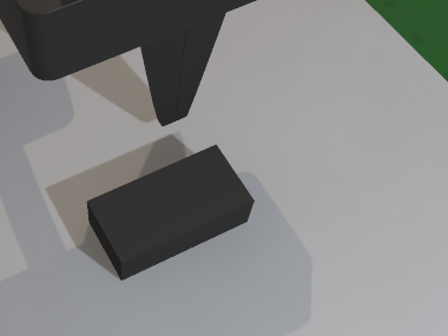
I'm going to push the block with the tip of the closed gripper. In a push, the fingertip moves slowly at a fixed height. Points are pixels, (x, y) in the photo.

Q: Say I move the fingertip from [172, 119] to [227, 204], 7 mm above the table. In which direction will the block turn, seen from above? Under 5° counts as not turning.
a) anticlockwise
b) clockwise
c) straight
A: b
